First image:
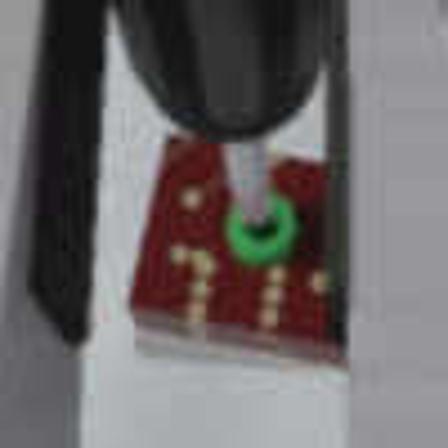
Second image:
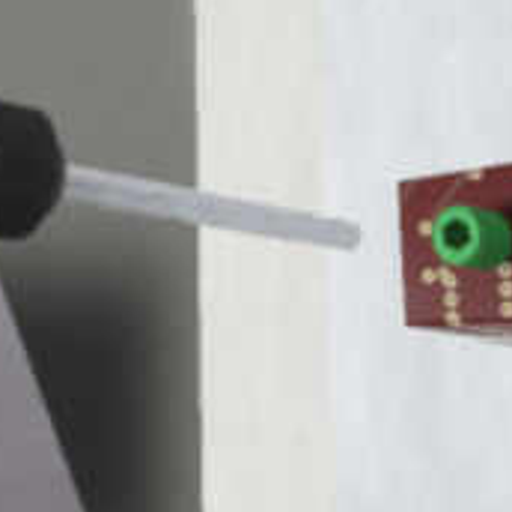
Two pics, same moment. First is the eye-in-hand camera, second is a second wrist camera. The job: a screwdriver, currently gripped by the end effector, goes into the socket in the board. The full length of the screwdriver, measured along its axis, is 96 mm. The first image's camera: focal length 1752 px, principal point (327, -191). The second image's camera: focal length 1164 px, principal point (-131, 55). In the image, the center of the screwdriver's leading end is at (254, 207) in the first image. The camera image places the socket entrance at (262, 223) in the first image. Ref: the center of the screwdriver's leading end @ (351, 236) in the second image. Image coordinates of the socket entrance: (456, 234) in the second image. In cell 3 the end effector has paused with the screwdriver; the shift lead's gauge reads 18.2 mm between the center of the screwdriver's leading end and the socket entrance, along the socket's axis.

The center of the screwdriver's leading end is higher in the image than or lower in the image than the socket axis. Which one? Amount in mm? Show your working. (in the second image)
Tip at (351, 236), socket at (456, 234)
Gap along the axis ≈ 18.2 mm
Pushed straight in, it lands at (459, 256)
Its miss has a component of 21.0 px toward the bottom of the picture
Scale that way ≈ 8.15 px/mm
Offset = 21.0 / 8.15 = 2.6 mm
Answer: lower, 2.6 mm

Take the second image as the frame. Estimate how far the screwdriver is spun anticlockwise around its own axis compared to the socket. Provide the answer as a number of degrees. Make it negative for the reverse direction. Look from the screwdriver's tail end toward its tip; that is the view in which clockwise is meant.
11
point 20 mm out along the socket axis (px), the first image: (257, 175)
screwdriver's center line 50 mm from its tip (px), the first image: (228, 35)
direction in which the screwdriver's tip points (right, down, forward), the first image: [0.00, 0.45, 0.89]
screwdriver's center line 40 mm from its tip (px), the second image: (67, 182)
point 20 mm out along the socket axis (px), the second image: (338, 211)
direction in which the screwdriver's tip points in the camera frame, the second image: [0.90, 0.20, 0.39]
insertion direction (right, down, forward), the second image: [0.89, 0.20, 0.40]
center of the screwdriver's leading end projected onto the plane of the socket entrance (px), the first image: (259, 248)
